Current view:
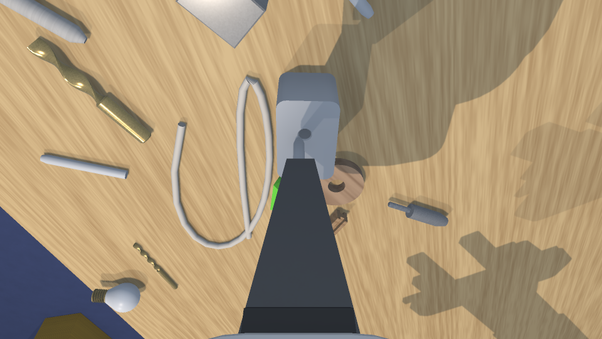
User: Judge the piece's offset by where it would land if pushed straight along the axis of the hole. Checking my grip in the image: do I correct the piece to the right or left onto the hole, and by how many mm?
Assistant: Right, 3.2 mm

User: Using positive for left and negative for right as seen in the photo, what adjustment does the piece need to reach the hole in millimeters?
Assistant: -3.2 mm

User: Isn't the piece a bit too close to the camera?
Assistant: No

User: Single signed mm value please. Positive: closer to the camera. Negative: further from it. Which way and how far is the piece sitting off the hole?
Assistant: -3.7
